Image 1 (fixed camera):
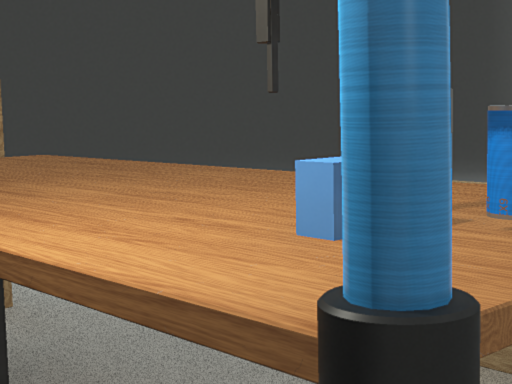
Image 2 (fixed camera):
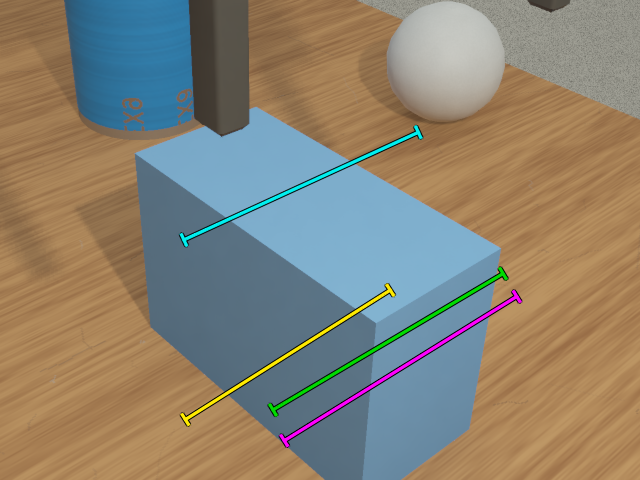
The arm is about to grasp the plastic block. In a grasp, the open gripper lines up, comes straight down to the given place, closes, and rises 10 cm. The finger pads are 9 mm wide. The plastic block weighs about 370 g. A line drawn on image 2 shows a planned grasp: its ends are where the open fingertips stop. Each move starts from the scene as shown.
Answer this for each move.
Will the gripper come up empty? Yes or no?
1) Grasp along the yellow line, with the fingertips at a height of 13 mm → No
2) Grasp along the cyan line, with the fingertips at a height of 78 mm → Yes
